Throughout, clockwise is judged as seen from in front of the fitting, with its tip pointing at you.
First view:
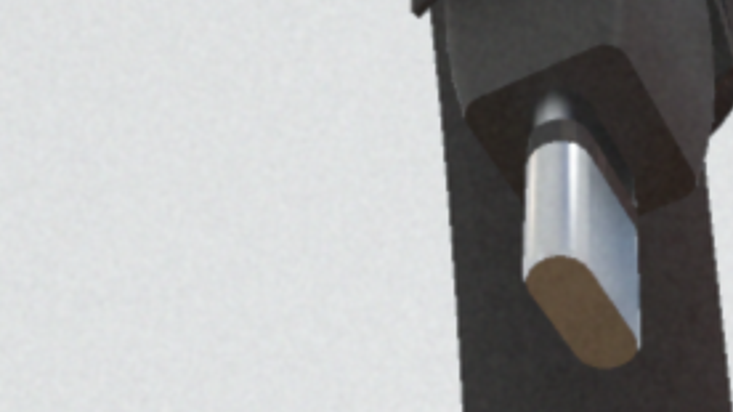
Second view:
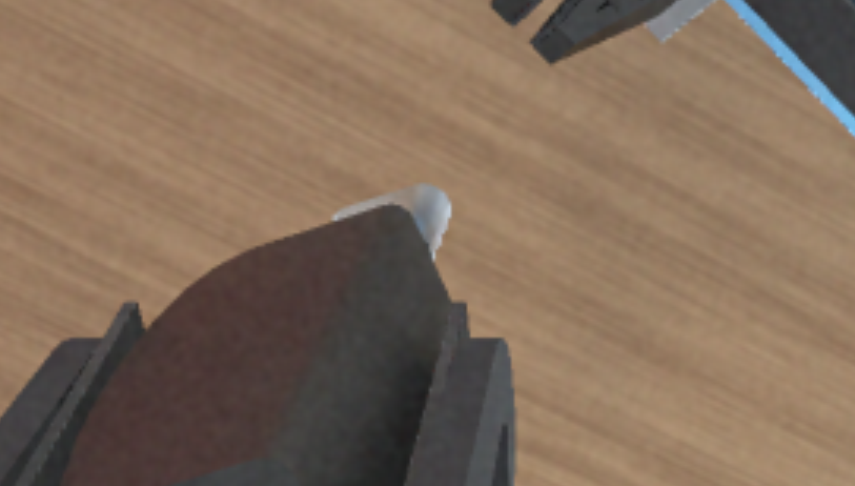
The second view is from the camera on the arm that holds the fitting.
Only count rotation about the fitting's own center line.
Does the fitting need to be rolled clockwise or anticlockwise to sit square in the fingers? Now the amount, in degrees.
19° anticlockwise
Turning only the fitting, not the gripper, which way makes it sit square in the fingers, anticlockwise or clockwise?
Anticlockwise
